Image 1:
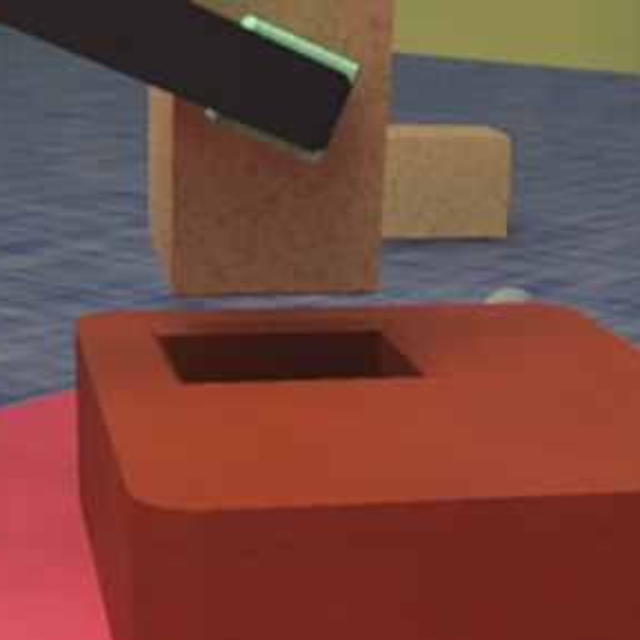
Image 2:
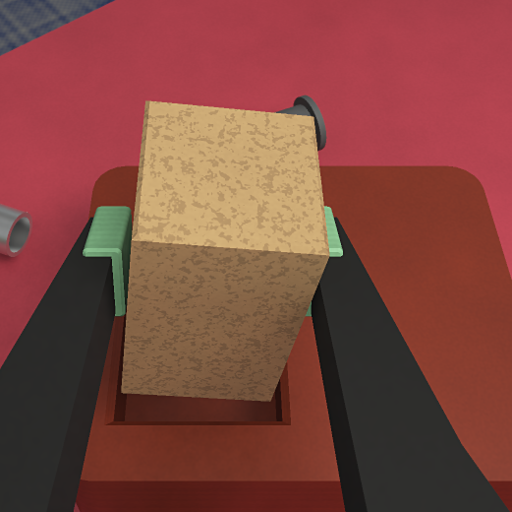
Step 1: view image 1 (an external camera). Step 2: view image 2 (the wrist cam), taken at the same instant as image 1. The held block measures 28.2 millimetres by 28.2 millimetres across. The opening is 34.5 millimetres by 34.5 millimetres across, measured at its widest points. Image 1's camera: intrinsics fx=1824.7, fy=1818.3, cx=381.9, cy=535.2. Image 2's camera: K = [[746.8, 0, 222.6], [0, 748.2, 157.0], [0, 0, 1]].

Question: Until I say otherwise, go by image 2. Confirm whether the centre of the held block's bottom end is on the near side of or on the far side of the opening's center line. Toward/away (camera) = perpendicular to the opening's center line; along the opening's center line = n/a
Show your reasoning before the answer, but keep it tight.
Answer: Image 2: tip at (197, 331), opening at (199, 340)
Image 1: tip at (258, 265), opening at (290, 348)
Let g be the gap along the axis, d the offset away from image 2's camera, and s the offset to the right in image 2
s ≈ -0.3 mm
In image 2 it looks 1.8 mm out along the axis: 0.48 g + 0.88 d = 1.8
In image 1 it looks 11.8 mm out along the axis: 0.97 g + 0.06 d - 0.22 s = 11.8
Solving: g = 12.4 mm, d = -4.7 mm
So: near side
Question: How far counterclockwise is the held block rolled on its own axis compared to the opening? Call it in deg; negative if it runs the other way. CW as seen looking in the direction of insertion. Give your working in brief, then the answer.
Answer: Across its tip, its midline runs from (131, 327) to (263, 336)
Matched to the opening, that would run from (131, 327) to (263, 336)
So it's rolled about 0°
So: 0
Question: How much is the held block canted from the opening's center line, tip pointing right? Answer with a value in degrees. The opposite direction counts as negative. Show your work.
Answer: Tip at (197, 331)
30 mm back along its center line: (216, 244)
If it were straight, that would be at (193, 244)
The difference has a component of 22.6 px right
At about 5.81 px/mm, that's 22.6 / 5.81 = 3.9 mm
Its rear end leans asin(3.9 / 30) = 7° that way, so its tip points left
So: -7
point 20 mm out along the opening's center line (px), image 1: (292, 210)
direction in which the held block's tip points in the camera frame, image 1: [-0.06, 0.89, 0.44]
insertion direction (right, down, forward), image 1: [-0.03, 0.94, 0.33]
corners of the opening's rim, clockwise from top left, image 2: (127, 274), (274, 274), (282, 417), (112, 417)
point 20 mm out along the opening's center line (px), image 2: (197, 291)
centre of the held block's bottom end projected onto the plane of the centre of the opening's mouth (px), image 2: (199, 360)
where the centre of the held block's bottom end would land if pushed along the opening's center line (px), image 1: (258, 349)
